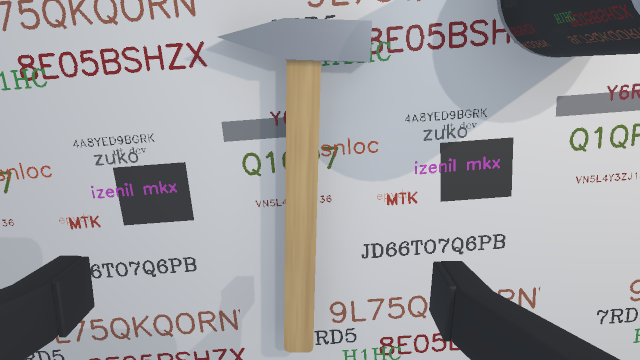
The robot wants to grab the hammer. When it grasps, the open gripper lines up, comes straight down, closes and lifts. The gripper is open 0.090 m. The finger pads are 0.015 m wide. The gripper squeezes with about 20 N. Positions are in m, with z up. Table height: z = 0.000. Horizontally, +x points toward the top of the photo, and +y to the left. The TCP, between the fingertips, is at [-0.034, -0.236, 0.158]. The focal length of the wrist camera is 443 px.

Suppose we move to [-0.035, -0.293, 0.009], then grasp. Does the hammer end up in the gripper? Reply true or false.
false

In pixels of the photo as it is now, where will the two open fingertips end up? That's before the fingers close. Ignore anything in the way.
[311, 165] and [462, 168]

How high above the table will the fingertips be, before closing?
0.009 m

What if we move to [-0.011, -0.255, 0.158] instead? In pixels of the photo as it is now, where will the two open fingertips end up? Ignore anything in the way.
[160, 198] and [513, 203]

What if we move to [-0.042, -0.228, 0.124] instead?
[122, 256] and [383, 259]
